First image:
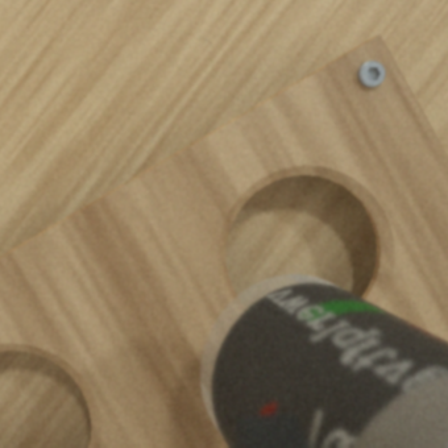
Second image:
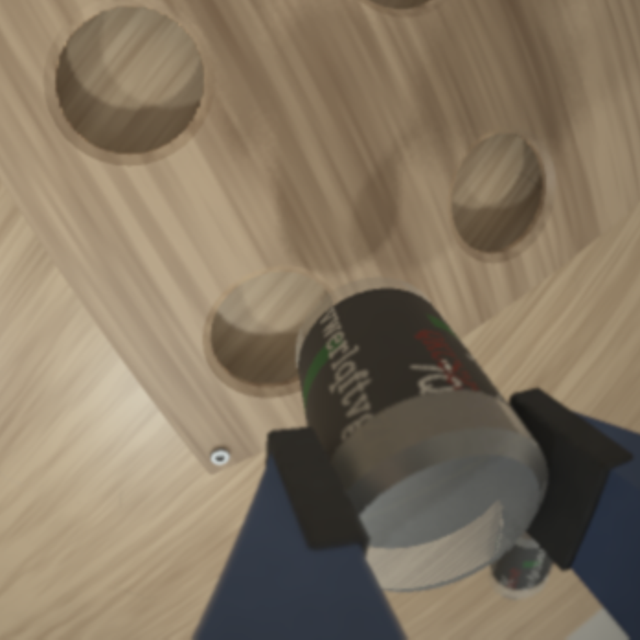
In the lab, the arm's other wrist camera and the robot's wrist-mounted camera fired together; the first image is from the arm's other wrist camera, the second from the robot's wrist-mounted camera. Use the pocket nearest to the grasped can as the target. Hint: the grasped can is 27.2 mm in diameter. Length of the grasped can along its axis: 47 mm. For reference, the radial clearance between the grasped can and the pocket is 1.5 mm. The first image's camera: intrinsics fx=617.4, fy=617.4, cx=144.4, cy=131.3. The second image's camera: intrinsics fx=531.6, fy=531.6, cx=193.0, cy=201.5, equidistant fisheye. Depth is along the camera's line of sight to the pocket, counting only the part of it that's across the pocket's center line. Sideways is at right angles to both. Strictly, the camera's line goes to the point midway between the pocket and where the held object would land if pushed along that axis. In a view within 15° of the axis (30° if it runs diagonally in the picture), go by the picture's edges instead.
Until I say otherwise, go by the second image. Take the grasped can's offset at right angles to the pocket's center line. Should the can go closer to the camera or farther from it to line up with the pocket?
Farther
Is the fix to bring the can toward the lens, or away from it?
Away from the lens, 2.9 mm.
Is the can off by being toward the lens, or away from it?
Toward the lens, 2.9 mm.
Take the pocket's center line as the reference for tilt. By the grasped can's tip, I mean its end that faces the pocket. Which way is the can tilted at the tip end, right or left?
Right
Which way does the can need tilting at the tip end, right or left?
Left
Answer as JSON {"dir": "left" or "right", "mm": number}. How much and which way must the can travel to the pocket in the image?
{"dir": "left", "mm": 15.2}
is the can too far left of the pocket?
no
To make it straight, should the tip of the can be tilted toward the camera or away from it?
The tip should be tilted 5° toward the camera.
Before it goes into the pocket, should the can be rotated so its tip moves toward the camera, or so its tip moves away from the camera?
It should be rotated so its tip moves toward the camera.
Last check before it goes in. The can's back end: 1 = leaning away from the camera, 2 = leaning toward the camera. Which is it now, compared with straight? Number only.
2
